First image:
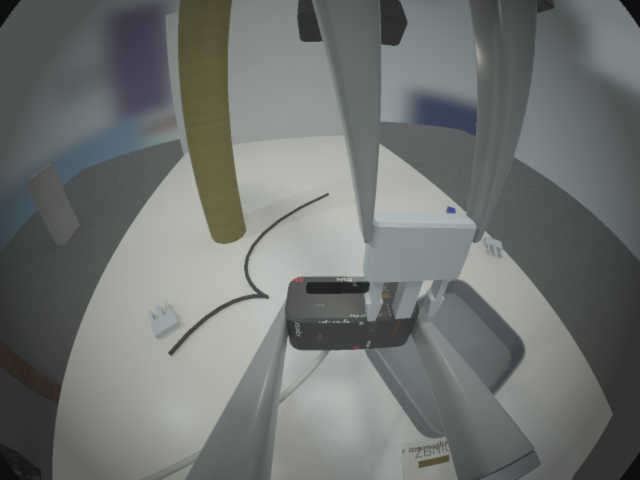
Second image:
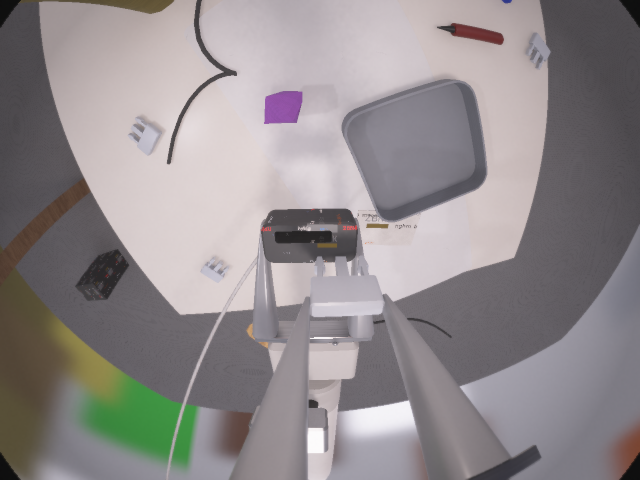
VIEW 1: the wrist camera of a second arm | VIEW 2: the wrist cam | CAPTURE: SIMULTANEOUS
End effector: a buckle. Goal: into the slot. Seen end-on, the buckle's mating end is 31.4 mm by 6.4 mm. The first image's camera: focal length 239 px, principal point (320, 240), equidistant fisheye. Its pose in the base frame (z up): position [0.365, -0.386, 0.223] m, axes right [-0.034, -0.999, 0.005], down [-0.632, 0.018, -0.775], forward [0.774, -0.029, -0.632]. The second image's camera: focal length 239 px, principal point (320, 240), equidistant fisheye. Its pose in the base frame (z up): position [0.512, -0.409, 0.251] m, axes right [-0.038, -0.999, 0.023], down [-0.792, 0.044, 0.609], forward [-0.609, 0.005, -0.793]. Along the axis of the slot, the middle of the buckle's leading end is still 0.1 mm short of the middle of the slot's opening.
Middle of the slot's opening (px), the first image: (343, 287)
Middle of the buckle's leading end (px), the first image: (400, 313)
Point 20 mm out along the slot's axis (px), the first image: (346, 249)
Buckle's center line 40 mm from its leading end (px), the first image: (425, 222)
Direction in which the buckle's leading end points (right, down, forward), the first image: [0.00, 0.86, 0.52]
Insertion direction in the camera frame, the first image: [0.00, 0.86, 0.52]
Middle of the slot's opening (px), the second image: (303, 237)
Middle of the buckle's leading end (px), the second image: (340, 260)
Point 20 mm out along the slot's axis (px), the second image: (301, 256)
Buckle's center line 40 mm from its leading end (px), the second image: (347, 308)
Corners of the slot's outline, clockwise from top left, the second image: (274, 231), (332, 230), (331, 242), (275, 243)
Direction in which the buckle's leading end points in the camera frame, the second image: [-0.02, -0.49, 0.87]
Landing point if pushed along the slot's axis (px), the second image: (340, 260)
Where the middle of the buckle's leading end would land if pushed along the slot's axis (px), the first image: (400, 313)

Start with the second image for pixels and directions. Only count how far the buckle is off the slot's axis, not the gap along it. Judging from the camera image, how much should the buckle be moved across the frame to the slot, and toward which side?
21.0 mm toward the left

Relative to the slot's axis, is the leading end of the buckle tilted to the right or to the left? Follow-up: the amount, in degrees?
0°

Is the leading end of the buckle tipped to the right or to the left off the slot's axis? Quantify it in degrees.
0°

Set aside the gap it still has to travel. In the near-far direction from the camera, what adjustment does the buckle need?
Move it nearer the camera.

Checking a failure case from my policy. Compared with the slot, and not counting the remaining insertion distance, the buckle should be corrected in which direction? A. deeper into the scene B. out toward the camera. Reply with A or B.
B

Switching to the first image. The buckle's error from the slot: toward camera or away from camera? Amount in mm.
Toward camera, 9.3 mm.

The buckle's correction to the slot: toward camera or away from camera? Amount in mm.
Away from camera, 9.3 mm.
